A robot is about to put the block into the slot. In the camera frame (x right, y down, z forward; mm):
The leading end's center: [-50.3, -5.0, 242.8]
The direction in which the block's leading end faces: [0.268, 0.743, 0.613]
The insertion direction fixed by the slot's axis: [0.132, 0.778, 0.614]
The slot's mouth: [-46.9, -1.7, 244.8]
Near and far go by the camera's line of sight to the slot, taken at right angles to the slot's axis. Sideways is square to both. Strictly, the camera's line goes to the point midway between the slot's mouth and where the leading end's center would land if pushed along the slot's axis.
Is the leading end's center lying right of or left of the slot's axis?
Left
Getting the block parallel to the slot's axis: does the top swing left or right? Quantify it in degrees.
8° right
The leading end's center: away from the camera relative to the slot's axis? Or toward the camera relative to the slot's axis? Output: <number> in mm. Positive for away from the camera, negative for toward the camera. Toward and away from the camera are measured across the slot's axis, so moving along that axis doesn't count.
+1.4
